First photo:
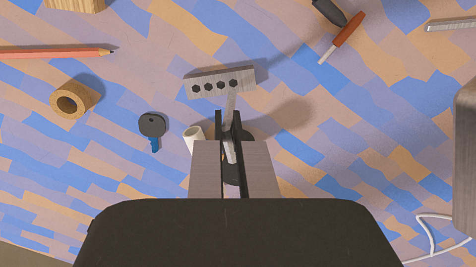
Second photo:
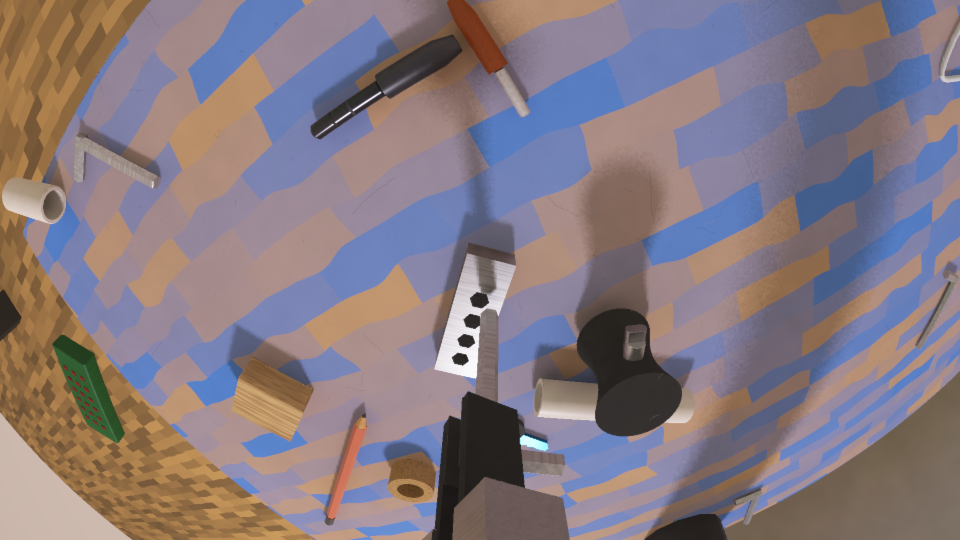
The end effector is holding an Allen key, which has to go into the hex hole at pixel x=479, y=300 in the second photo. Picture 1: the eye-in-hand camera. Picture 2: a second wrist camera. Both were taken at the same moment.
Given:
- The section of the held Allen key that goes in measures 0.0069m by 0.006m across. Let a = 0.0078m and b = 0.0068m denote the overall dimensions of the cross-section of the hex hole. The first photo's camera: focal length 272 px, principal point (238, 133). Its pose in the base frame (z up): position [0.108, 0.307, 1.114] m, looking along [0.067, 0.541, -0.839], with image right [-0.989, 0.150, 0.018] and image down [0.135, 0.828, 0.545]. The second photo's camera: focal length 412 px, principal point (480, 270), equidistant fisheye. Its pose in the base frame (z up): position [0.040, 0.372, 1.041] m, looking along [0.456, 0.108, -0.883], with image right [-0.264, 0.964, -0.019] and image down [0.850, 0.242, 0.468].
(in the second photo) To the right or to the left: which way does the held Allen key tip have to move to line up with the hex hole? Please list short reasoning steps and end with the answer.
Leading end at (489, 314), hex hole at (479, 300)
Gap along the axis ≈ 6.3 mm
Pushed straight in, it lands at (489, 305)
Its miss has a component of 10.2 px to the right
Scale that way ≈ 2.62 px/mm
Offset = 10.2 / 2.62 = 3.9 mm
Answer: Left
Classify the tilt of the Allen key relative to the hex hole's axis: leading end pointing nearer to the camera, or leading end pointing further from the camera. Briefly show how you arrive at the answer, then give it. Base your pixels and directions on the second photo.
If it were straight, the Allen key would be seen about 34° from end-on
It's seen about 38° from end-on
Its rear end leans 38 - 34 = 4° further from the camera, so its leading end points nearer to the camera
Answer: Nearer
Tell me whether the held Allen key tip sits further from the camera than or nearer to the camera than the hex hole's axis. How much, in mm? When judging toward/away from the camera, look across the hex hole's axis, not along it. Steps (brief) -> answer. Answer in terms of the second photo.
The second photo: leading end at (489, 314), hex hole at (479, 300)
The first photo: leading end at (232, 91), hex hole at (233, 83)
Let g be the gap along the axis, d the offset away from the second photo's camera, and s the offset to the right in the second photo
s ≈ 3.9 mm
In the second photo it looks 5.1 mm out along the axis: 0.53 g + 0.85 d - 0.02 s = 5.1
In the first photo it looks -0.4 mm across the axis (right is positive): -0.92 d + 0.4 s = -0.4
Solving: g = 6.4 mm, d = 2.1 mm
Answer: Further, 2.1 mm
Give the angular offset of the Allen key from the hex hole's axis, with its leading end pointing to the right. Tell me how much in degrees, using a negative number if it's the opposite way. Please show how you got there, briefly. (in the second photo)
Leading end at (489, 314)
30 mm back along its center line: (487, 372)
If it were straight, that would be at (489, 368)
The difference has a component of 2.1 px to the left
At about 3.2 px/mm, that's 2.1 / 3.2 = 0.7 mm
Its rear end leans asin(0.7 / 30) = 1° that way, so its leading end points to the right
Answer: 1
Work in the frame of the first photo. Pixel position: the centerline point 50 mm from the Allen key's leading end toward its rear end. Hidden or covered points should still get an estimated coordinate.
(227, 124)
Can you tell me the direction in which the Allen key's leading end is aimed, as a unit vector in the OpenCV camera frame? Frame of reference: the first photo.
[0.05, -0.55, 0.83]
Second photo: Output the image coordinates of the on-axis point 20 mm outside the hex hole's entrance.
(478, 331)
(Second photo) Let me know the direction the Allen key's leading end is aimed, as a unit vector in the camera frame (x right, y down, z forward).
[0.04, -0.52, 0.85]
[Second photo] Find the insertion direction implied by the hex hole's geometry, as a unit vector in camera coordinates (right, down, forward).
[0.02, -0.47, 0.88]
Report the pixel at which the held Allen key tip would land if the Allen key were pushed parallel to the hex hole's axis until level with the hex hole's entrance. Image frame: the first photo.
(232, 88)
